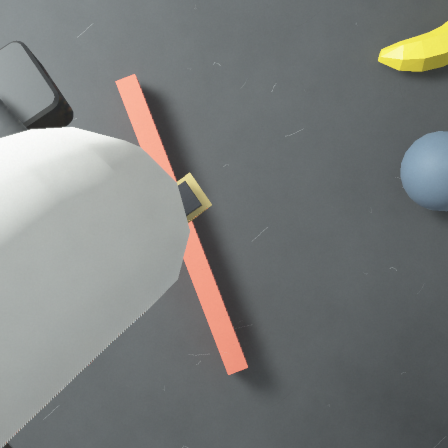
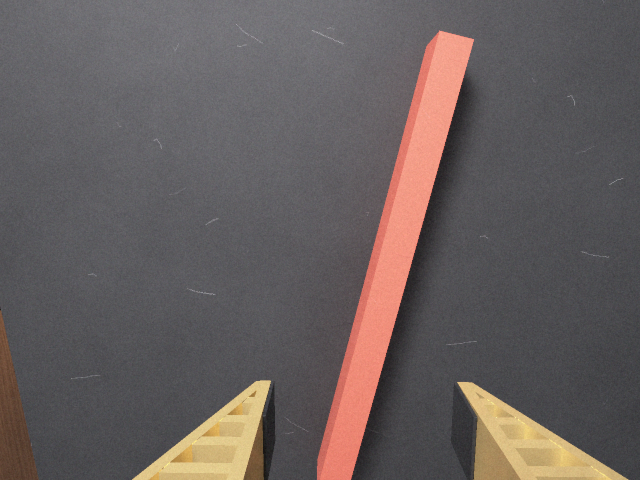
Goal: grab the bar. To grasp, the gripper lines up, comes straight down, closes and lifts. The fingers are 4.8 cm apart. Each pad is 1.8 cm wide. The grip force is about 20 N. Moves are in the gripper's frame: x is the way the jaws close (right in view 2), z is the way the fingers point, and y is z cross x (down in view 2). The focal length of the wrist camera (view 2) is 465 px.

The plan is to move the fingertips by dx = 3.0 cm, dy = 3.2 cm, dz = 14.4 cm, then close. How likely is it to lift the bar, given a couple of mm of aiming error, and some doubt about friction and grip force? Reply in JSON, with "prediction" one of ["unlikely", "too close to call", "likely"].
{"prediction": "unlikely"}
